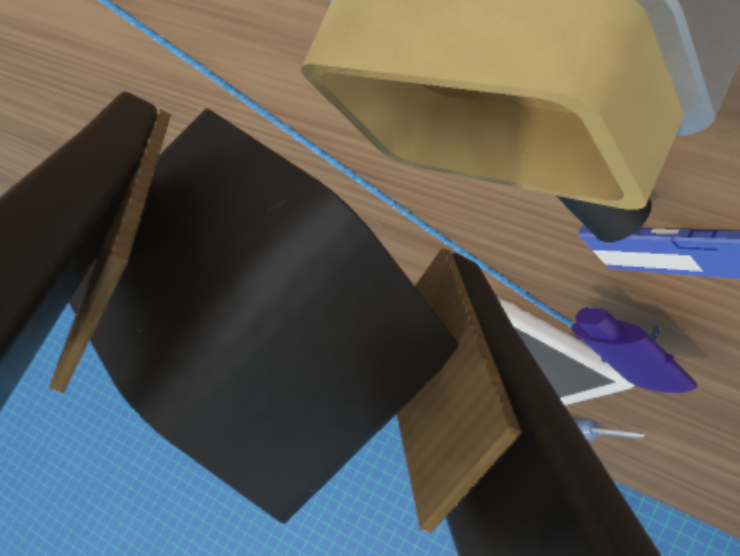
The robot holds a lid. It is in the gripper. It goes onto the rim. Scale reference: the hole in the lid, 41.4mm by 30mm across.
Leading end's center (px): [326, 223]
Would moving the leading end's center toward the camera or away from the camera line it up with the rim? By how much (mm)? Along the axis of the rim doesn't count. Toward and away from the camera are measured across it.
Toward, 9 mm
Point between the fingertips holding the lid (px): [284, 232]
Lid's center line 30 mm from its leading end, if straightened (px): [236, 422]
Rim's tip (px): [467, 136]
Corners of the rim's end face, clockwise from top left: [288, 61], [590, 96], [652, 214], [391, 162]
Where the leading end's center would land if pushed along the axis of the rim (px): [372, 120]
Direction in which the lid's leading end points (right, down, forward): [0.71, -0.70, -0.01]
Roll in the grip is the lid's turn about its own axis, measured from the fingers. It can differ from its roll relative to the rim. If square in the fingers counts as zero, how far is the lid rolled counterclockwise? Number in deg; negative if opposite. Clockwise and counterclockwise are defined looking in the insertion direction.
-22.4
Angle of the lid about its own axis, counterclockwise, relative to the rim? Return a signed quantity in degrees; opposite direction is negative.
+11.5
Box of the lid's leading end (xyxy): [194, 98, 475, 364]
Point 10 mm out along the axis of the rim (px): [436, 208]
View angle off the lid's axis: 83.0°
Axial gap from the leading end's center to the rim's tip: 16 mm
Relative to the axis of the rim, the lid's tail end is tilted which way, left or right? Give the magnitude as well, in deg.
Left, 21.2°
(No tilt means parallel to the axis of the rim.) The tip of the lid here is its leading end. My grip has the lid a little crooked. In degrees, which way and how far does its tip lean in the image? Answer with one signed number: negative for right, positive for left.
-21.2°
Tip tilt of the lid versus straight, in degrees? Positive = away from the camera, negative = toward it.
-2.0°
